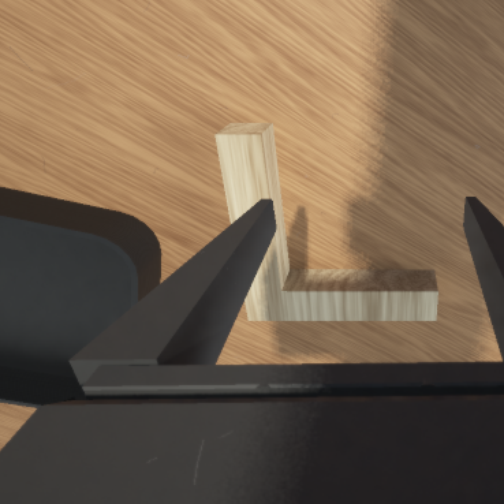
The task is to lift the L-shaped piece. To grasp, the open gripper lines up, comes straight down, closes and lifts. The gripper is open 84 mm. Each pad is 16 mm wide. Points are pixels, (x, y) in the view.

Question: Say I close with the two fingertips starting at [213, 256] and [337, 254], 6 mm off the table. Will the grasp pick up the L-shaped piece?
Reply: Yes
